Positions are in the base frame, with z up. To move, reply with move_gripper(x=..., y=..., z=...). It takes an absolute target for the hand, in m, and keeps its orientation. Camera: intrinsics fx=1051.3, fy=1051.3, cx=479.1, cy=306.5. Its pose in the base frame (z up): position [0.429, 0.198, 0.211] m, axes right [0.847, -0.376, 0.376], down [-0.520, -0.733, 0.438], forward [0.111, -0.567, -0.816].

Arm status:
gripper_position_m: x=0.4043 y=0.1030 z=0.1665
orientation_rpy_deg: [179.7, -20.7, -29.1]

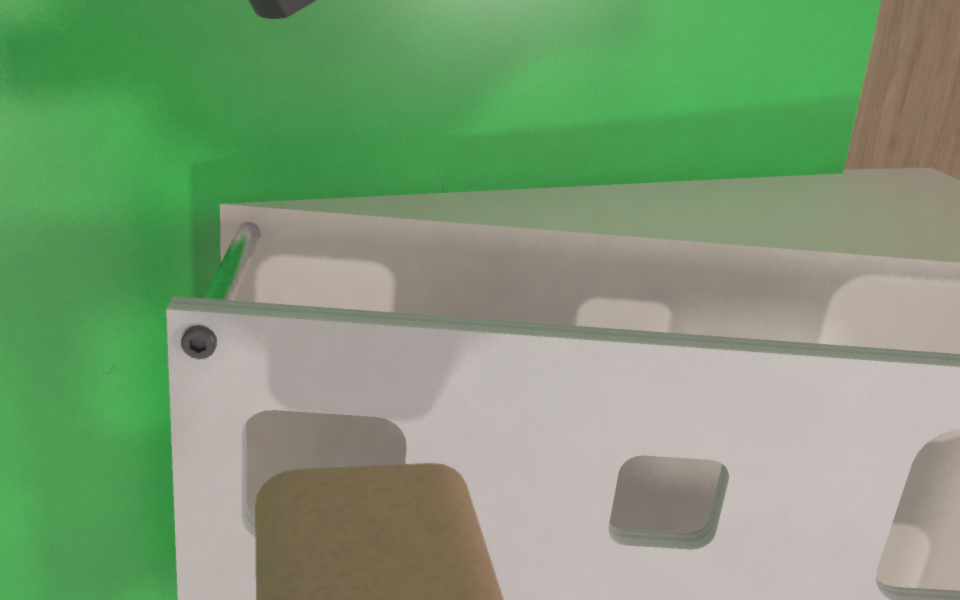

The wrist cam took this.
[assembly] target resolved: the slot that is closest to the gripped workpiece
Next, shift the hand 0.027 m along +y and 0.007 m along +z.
move_gripper(x=0.4043, y=0.1300, z=0.1735)
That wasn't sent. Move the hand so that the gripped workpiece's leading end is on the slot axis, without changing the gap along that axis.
move_gripper(x=0.3865, y=0.0897, z=0.1632)
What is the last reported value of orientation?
[179.7, -20.7, -29.1]
